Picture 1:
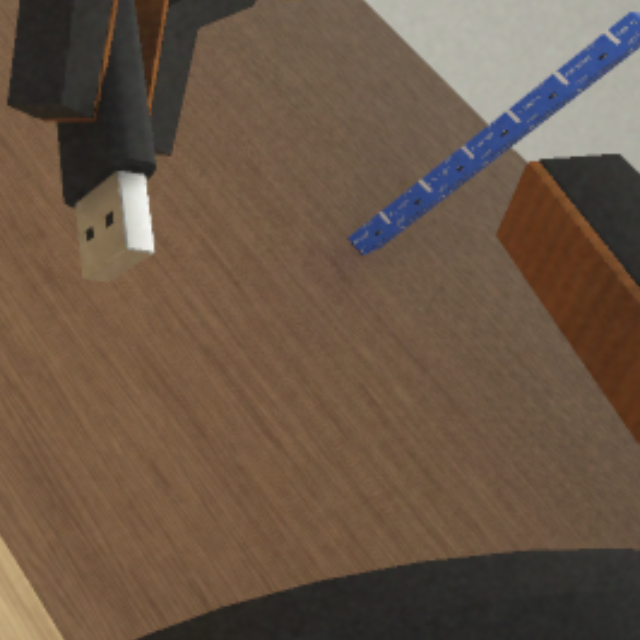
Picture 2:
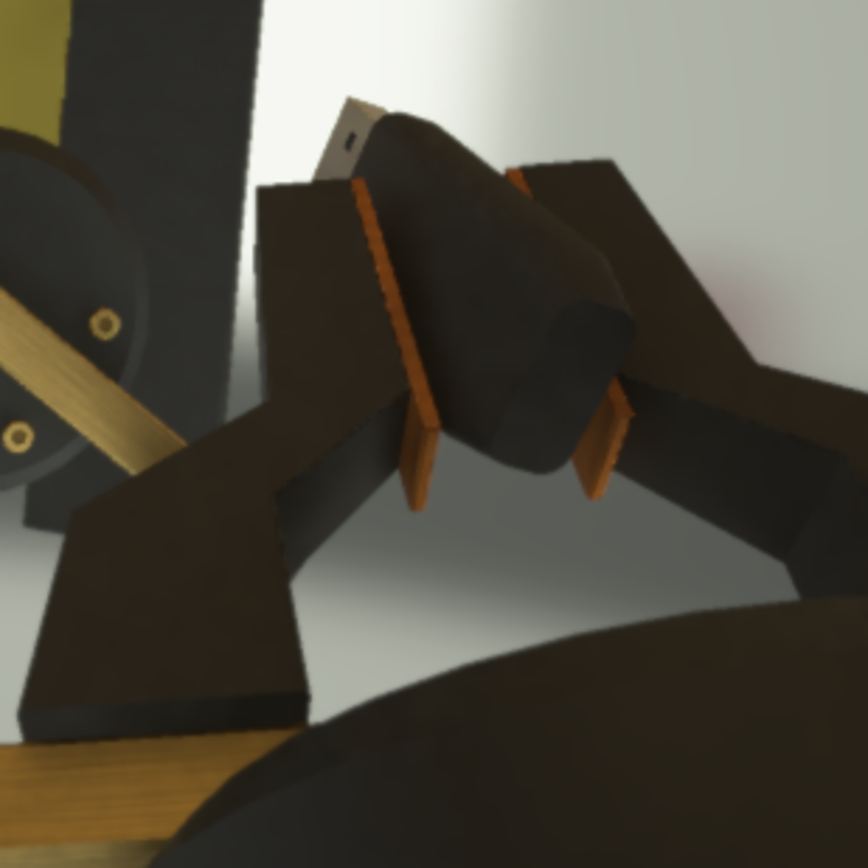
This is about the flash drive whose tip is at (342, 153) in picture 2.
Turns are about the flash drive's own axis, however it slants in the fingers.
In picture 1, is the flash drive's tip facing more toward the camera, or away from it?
toward

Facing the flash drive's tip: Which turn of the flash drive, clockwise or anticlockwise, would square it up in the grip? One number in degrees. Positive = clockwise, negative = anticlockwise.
+24

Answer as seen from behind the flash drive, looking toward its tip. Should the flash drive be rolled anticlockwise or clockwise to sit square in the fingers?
anticlockwise
